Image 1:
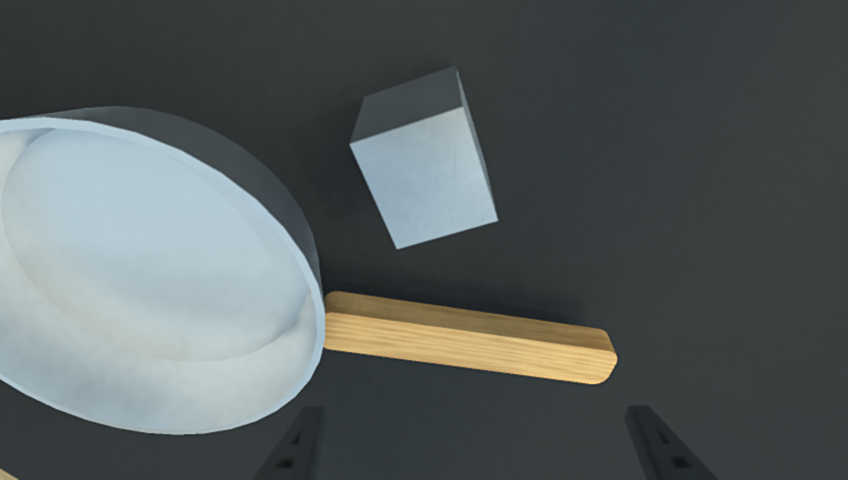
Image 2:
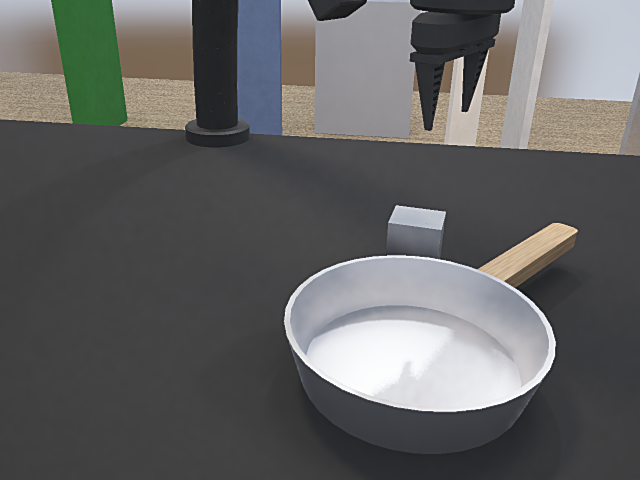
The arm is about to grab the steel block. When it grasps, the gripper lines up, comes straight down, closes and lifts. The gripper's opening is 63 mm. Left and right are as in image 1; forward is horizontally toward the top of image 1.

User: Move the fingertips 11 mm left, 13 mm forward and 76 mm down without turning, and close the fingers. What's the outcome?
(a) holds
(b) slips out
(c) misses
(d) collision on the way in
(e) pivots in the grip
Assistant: c

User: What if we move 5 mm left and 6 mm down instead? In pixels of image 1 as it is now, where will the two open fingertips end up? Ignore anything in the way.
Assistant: (307, 389) and (592, 389)

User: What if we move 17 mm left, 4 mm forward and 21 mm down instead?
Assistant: (268, 329) and (528, 328)
